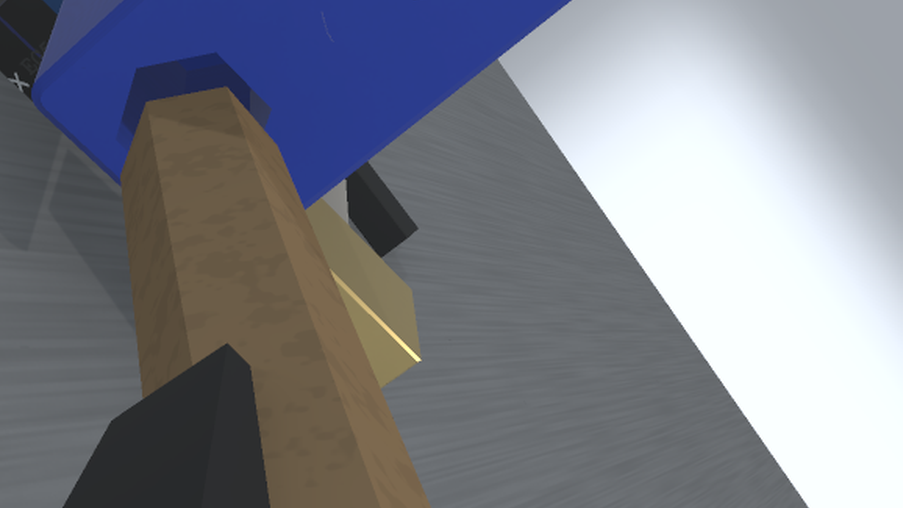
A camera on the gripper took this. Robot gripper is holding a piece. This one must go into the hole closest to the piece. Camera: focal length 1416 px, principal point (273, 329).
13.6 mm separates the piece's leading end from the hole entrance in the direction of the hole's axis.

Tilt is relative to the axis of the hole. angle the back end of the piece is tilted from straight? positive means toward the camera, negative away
+8.2°
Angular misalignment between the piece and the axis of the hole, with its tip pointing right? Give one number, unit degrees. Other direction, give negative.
-6.5
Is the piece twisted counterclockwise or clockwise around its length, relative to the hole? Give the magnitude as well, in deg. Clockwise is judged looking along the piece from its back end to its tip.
clockwise, 3.6°
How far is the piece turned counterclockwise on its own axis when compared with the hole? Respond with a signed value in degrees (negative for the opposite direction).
-3.6
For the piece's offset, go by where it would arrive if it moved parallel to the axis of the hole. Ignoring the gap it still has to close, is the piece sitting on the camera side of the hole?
Yes
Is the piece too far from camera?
No
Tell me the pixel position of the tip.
(199, 160)
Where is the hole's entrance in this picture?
(193, 124)
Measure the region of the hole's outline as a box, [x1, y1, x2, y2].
[118, 54, 268, 190]
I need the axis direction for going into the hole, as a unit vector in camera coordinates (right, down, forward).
[0.00, -0.54, 0.84]
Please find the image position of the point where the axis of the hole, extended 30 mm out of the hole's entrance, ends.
(180, 233)
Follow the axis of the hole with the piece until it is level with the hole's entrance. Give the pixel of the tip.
(203, 115)
